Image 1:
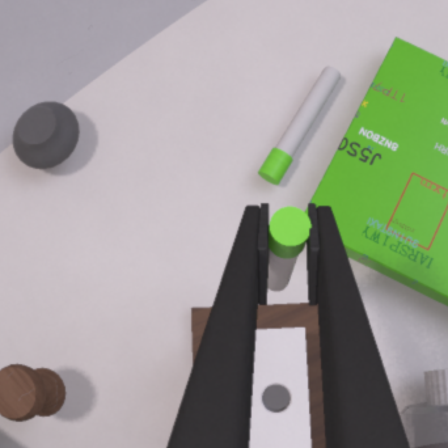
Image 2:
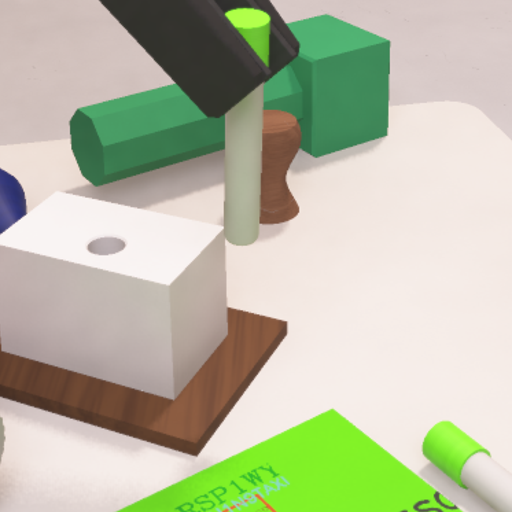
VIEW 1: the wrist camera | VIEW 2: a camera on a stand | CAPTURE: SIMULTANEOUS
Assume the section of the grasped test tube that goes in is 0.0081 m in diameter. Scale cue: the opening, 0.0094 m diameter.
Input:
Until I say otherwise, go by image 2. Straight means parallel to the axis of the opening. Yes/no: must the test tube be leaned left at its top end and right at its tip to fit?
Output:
yes

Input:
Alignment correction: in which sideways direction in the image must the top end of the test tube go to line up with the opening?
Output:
Left

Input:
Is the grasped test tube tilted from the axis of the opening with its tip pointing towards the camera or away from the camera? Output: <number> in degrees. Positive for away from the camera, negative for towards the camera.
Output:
6

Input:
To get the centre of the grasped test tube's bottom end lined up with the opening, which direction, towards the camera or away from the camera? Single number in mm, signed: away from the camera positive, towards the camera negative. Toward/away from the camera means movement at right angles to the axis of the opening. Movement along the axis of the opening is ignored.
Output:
20.0

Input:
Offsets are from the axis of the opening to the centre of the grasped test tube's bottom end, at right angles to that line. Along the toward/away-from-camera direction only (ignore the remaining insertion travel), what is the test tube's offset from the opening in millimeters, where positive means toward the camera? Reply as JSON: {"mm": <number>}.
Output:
{"mm": 20.0}

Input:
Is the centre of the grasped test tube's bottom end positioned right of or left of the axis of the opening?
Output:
Right

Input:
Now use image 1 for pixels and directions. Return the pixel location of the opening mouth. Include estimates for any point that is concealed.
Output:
[276, 398]

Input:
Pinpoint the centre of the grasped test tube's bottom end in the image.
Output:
[276, 279]

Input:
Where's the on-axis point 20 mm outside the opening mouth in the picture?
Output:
[275, 400]

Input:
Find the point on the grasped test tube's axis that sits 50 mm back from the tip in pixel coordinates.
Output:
[288, 232]

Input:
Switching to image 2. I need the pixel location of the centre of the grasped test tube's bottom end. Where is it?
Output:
[241, 236]

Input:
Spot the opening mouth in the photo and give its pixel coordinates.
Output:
[106, 244]

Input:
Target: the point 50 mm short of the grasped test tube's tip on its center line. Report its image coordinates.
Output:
[245, 38]

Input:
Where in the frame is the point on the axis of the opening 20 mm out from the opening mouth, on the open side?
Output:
[101, 171]

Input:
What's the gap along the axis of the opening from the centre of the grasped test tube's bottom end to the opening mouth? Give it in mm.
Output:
11.5 mm

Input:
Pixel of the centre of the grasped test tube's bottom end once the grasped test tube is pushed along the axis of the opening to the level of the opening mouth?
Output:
[242, 280]

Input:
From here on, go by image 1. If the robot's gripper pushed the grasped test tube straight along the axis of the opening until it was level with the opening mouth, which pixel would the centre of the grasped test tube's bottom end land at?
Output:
[276, 285]

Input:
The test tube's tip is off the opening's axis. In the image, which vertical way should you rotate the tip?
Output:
Up
